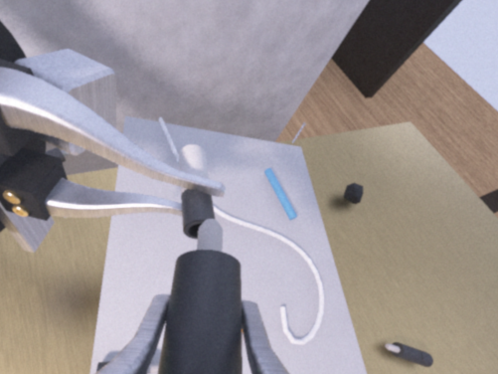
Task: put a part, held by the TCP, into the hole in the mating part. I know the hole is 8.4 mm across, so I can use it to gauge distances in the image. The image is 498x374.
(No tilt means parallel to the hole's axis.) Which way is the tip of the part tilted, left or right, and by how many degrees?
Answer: Right, 9.9 degrees
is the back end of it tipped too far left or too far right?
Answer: left
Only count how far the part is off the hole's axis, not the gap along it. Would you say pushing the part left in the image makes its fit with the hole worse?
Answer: No
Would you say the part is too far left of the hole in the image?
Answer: No
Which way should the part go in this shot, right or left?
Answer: It should go left.
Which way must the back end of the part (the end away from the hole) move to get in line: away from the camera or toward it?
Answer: Away from the camera
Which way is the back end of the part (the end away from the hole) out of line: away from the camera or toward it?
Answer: Toward it
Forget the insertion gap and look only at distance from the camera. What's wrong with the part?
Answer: Too close to the camera.
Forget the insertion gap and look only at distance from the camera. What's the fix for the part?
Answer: Move it away from the camera.
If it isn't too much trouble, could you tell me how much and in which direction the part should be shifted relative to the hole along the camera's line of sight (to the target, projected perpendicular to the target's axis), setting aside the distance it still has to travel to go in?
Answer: 9.0 mm away from the camera
